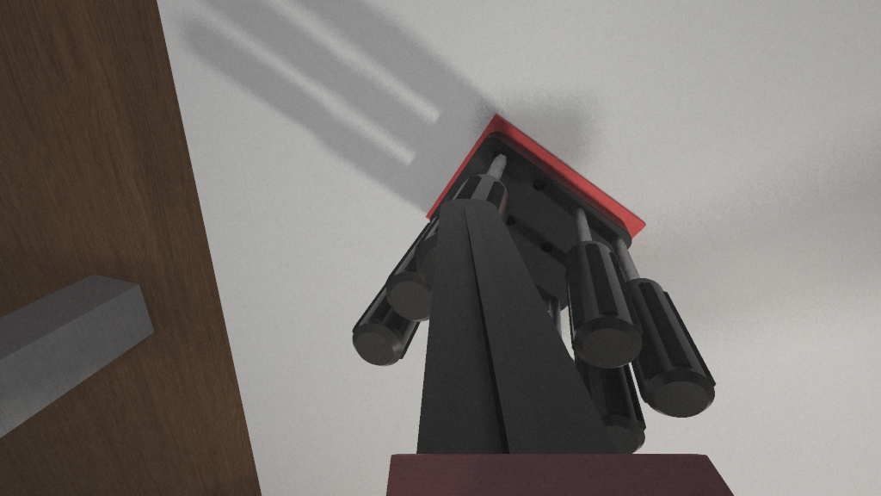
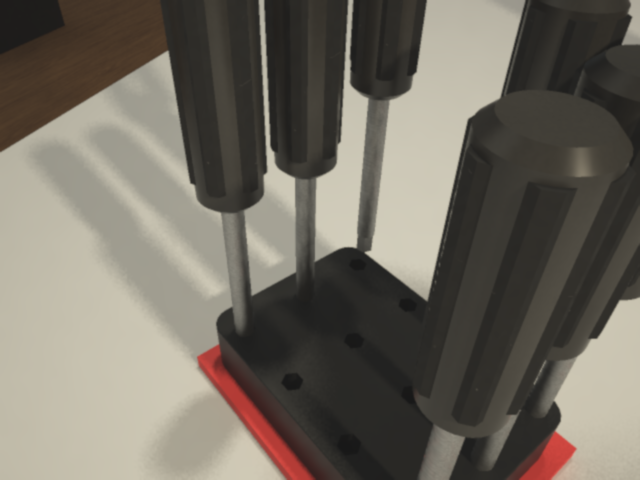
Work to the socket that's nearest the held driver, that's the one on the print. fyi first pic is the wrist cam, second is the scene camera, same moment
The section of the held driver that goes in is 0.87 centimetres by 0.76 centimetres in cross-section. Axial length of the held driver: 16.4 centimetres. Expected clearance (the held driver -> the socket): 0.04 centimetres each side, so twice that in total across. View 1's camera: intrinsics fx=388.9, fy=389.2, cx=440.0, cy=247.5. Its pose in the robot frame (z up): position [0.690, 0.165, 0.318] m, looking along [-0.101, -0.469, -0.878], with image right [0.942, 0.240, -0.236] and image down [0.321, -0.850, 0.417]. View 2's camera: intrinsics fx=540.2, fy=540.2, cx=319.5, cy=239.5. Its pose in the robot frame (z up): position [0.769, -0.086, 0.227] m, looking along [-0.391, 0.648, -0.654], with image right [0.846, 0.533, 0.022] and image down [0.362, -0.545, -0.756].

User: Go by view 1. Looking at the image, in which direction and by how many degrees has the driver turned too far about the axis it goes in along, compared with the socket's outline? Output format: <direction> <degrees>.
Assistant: counterclockwise 12.0
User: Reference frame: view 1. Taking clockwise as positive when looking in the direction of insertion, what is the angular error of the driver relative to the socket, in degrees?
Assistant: -12.0°
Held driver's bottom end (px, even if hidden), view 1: [500, 159]
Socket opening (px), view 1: [499, 156]
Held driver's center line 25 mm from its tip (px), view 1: [496, 168]
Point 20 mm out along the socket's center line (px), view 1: [496, 162]
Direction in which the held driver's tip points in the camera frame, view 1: [0.24, -0.42, 0.88]
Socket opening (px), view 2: [357, 264]
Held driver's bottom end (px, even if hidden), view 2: [364, 247]
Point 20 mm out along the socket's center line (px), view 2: [360, 235]
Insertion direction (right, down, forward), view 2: [-0.02, 0.76, 0.65]
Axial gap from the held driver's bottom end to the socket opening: 12.5 mm
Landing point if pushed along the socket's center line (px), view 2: [362, 265]
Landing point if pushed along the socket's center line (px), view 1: [502, 156]
